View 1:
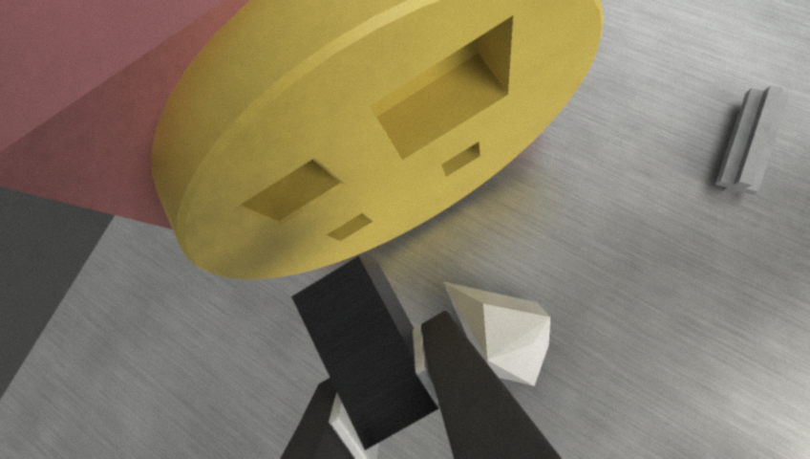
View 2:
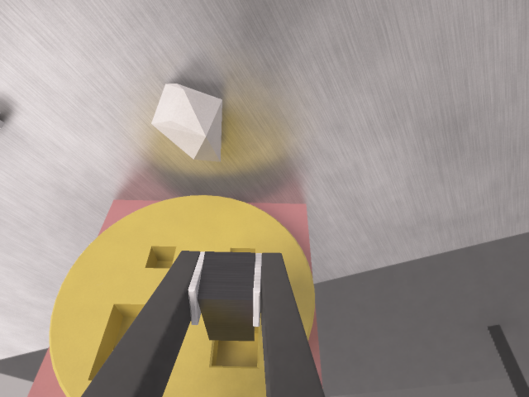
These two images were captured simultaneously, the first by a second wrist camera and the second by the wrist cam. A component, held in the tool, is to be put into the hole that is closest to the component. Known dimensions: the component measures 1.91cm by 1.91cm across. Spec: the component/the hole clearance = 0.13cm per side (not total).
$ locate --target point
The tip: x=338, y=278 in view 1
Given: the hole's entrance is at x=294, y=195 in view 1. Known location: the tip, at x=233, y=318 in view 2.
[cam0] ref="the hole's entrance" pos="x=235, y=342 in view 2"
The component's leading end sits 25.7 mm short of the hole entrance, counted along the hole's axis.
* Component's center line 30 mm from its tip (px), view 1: x=393, y=387
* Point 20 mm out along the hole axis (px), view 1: x=327, y=259
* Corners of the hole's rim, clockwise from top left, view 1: x=239, y=207, x=312, y=161, x=342, y=185, x=280, y=224
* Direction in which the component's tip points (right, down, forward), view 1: [-0.48, -0.84, 0.25]
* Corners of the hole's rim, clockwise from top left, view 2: x=216, y=320, x=258, y=321, x=257, y=366, x=211, y=365
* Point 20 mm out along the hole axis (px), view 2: x=233, y=326
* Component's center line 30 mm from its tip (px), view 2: x=229, y=285
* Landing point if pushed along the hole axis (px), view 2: x=236, y=339
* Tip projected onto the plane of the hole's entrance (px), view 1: x=296, y=197

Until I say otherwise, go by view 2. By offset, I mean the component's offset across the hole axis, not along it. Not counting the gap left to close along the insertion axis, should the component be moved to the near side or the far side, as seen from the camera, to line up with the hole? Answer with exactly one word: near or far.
near

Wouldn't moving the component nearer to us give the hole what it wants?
Yes

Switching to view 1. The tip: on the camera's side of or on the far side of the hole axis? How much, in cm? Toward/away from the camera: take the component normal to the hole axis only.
Far side, 0.11 cm
